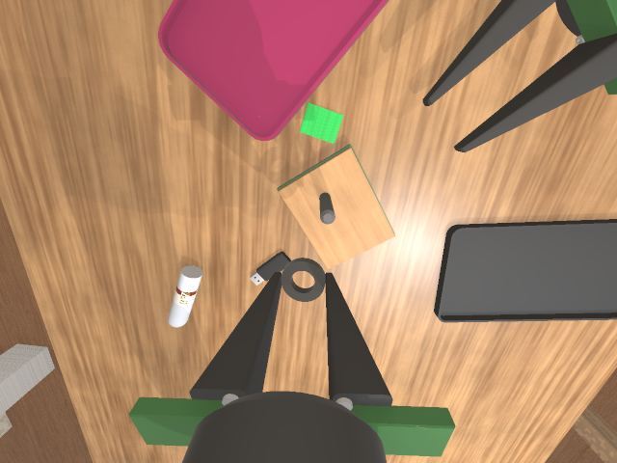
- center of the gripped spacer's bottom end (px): x=304, y=277
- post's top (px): x=327, y=218
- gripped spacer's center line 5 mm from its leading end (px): x=303, y=281
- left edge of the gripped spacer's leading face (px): x=283, y=276
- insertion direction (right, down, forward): [0.03, -0.35, 0.94]
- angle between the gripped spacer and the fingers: 12 deg
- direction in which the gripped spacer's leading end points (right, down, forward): [0.15, -0.28, 0.95]
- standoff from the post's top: 15 mm
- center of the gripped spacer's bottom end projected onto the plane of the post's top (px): x=305, y=266
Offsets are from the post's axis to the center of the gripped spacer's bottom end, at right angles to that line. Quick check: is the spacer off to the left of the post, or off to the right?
It's off to the left.
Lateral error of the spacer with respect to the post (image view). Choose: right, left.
Left
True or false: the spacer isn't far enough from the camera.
False
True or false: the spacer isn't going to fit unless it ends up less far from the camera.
True
